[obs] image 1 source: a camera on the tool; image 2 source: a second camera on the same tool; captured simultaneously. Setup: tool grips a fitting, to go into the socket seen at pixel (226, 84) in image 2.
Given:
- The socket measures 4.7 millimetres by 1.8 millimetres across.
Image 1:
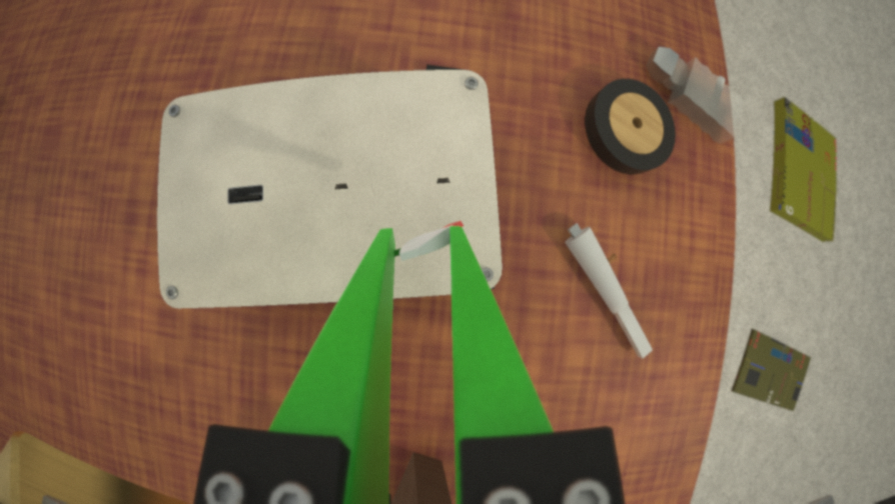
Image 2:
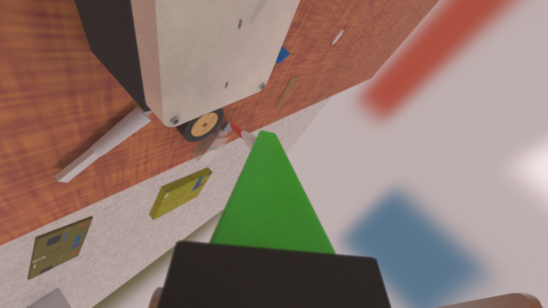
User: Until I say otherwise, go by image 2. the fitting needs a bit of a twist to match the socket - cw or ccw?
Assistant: cw
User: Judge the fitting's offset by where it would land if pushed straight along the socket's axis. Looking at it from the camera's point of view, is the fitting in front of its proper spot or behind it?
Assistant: front
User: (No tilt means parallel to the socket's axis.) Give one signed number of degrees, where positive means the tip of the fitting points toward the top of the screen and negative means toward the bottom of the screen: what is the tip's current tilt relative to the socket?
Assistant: -4.3
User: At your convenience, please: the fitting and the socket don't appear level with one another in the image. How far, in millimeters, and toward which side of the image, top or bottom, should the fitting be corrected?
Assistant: Toward the top, 13 mm
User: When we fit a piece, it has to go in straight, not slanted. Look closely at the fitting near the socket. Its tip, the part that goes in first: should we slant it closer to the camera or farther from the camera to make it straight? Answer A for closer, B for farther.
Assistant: A
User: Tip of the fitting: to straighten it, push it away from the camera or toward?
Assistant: Toward
